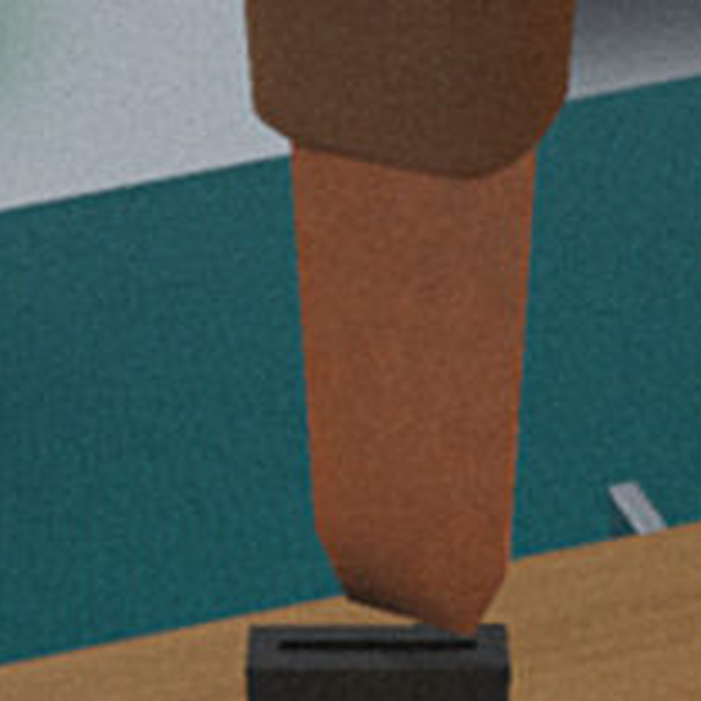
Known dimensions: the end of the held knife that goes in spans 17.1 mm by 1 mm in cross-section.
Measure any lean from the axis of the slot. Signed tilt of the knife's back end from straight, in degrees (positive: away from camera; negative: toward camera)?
-15°
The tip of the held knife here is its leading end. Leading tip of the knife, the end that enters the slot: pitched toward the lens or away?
Away
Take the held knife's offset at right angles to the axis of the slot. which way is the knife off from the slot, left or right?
right
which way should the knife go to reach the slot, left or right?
left
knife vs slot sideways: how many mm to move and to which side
3 mm, left
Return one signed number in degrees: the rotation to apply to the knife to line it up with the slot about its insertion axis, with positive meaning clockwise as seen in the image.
-23
